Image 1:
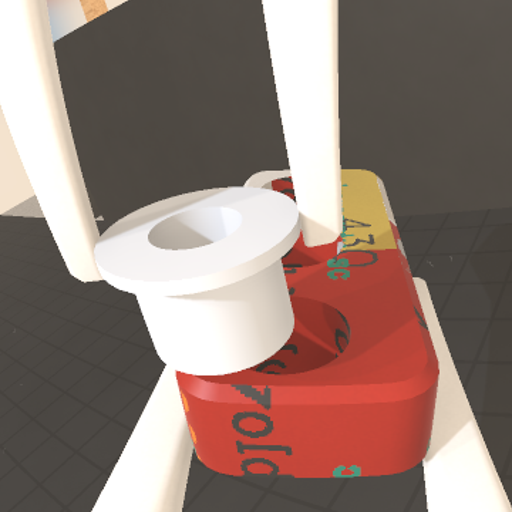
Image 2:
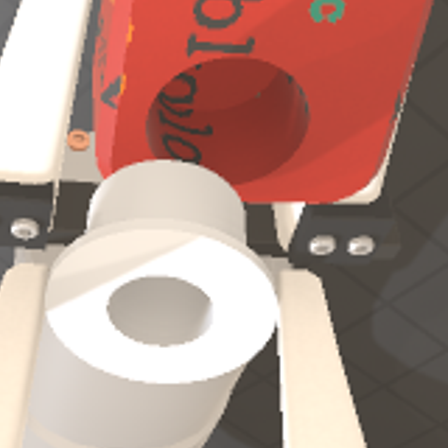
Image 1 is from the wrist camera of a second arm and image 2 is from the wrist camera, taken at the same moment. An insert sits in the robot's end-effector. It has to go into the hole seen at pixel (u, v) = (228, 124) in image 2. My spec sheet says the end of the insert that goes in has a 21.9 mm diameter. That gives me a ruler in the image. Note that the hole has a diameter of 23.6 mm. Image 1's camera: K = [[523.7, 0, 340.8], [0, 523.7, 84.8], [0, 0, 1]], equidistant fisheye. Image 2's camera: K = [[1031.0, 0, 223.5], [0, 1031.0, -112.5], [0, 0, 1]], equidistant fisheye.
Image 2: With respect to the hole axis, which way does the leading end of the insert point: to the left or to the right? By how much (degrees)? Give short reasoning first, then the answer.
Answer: Leading end at (167, 219)
10 mm back along its center line: (163, 269)
If it were straight, that would be at (173, 270)
The difference has a component of 9.7 px to the left
At about 7.53 px/mm, that's 9.7 / 7.53 = 1.3 mm
Its back end leans asin(1.3 / 10) = 7° that way, so its leading end points to the right
Answer: Right, 7 deg
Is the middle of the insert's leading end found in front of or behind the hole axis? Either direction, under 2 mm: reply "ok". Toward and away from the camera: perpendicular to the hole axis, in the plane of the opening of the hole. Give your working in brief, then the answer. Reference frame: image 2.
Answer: Image 2: leading end at (167, 219), hole at (228, 124)
Image 1: leading end at (223, 329), hole at (284, 331)
Let g be the gap along the axis, d the offset away from image 2's camera, and s the offset to the right in image 2
s ≈ -10.8 mm
In image 2 it looks 11.4 mm out along the axis: 0.63 g + 0.78 d + 0.05 s = 11.4
In image 1 it looks 0.7 mm out along the axis: 0.8 g - 0.59 d + 0.1 s = 0.7
Solving: g = 8.5 mm, d = 8.5 mm
Answer: Behind
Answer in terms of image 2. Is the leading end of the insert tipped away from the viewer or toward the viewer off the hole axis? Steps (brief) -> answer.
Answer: If it were straight, the insert would be seen about 44° from end-on
It's seen about 43° from end-on
Its back end leans 44 - 43 = 1° toward the viewer, so its leading end points away from the viewer
Answer: Away
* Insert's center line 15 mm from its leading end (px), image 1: (199, 245)
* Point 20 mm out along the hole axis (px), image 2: (249, 220)
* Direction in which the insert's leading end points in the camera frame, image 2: [0.00, -0.41, 0.91]
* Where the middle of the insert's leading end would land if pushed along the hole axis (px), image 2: (161, 180)
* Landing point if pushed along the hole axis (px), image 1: (230, 370)
